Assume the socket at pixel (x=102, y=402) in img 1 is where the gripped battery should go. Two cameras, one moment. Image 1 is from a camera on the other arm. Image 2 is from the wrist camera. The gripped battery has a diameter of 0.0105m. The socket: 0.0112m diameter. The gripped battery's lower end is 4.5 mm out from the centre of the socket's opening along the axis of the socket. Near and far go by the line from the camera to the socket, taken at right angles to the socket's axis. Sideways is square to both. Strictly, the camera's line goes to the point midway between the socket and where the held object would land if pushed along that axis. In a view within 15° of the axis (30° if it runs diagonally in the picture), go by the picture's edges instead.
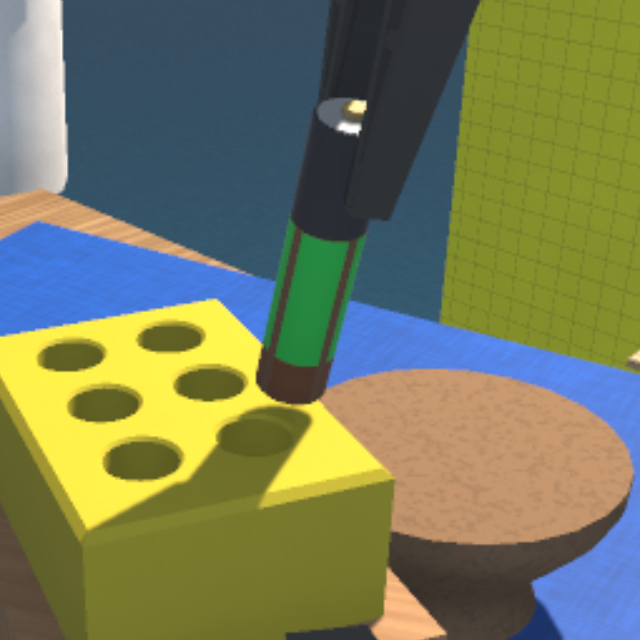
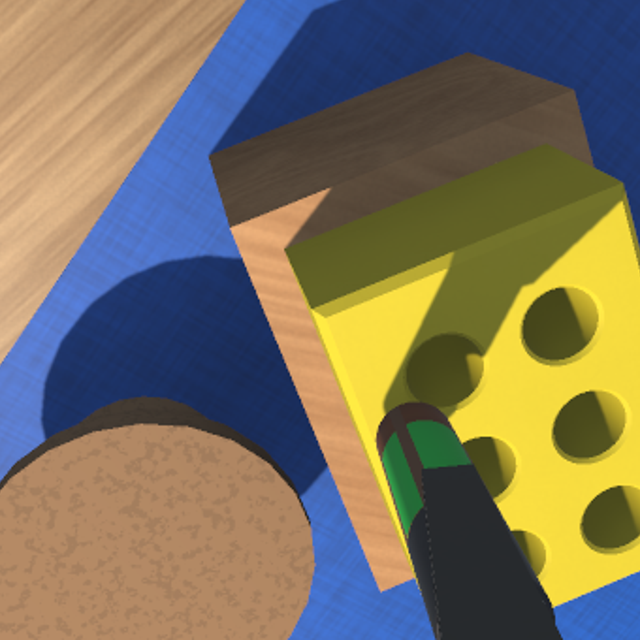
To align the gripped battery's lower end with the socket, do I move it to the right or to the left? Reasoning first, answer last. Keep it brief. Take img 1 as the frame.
Tip at (290, 384), socket at (102, 402)
Gap along the axis ≈ 4.5 mm
Pushed straight in, it lands at (289, 410)
Its miss has a component of 186.3 px to the right
Scale that way ≈ 6.61 px/mm
Offset = 186.3 / 6.61 = 28.2 mm
Final answer: left
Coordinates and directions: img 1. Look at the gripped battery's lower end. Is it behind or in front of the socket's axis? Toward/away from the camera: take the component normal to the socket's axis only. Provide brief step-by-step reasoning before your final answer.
Img 1: tip at (290, 384), socket at (102, 402)
Img 2: tip at (414, 438), socket at (591, 426)
Let g be the gap along the axis, d the offset away from img 1's camera, and s the offset to the right in img 1
s ≈ 28.2 mm
In img 1 it looks 1.5 mm out along the axis: 0.87 g + 0.48 d - 0.04 s = 1.5
In img 2 it looks -18.6 mm across the axis (right is positive): -0.69 d - 0.73 s = -18.6
Solving: g = 4.6 mm, d = -2.9 mm
Final answer: in front
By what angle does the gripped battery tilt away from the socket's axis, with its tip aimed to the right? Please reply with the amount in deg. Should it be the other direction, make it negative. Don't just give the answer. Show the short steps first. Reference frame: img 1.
Tip at (290, 384)
30 mm back along its center line: (331, 210)
If it were straight, that would be at (297, 191)
The difference has a component of 31.2 px to the right
At about 7.46 px/mm, that's 31.2 / 7.46 = 4.2 mm
Its tail end leans asin(4.2 / 30) = 8° that way, so its tip points to the left
Final answer: -8
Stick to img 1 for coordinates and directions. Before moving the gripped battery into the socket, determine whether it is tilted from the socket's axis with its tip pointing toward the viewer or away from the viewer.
away
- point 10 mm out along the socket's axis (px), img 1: (100, 344)
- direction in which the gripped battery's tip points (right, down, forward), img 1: [-0.09, 0.75, 0.65]
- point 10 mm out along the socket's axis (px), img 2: (627, 465)
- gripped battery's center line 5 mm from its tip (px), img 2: (420, 452)
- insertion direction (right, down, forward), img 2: [-0.15, -0.28, 0.95]
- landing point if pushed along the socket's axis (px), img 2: (405, 421)
